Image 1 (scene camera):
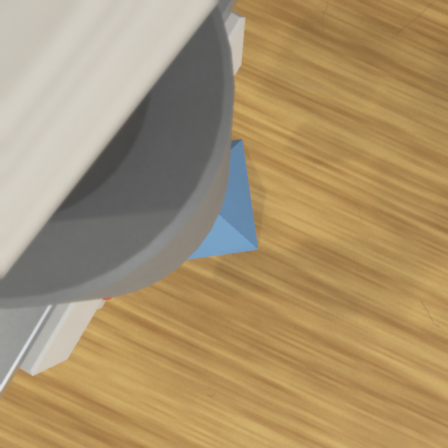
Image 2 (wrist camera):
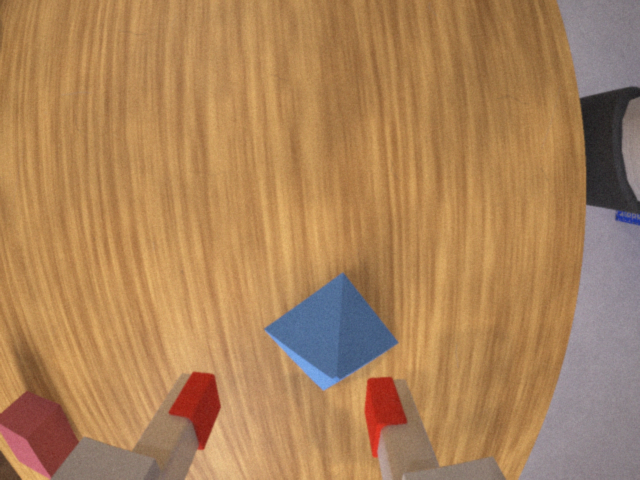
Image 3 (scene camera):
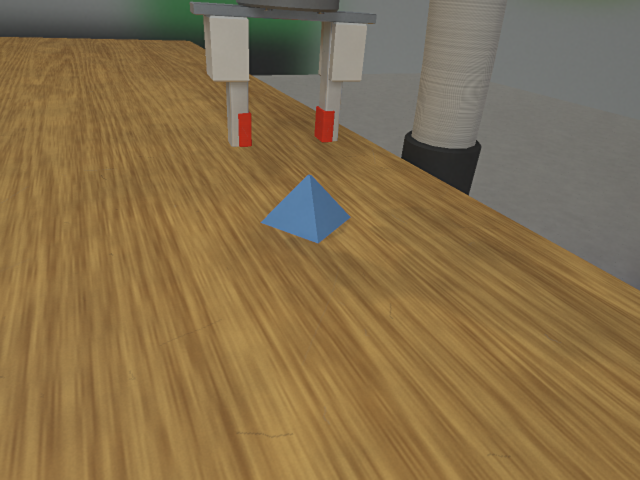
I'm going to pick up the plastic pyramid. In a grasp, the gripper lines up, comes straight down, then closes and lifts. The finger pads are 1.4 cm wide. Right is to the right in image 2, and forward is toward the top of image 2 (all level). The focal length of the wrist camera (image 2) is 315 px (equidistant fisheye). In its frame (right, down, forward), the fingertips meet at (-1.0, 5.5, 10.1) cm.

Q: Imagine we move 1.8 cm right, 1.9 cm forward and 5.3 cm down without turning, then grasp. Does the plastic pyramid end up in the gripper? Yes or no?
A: No
